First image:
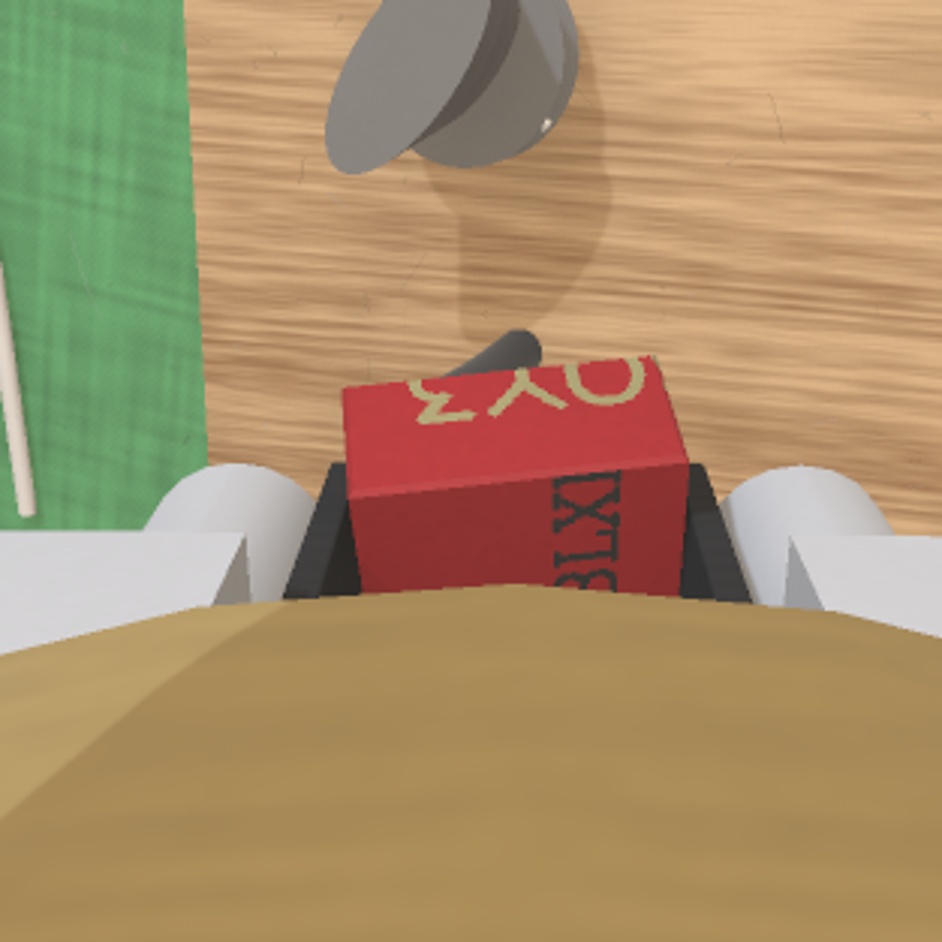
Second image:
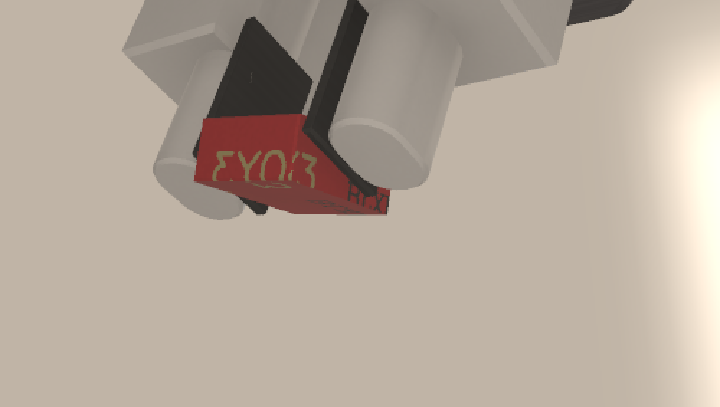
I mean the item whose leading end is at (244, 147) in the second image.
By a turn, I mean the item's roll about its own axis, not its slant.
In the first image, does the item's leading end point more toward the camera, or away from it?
away

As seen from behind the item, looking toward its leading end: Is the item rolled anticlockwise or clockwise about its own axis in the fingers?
anticlockwise
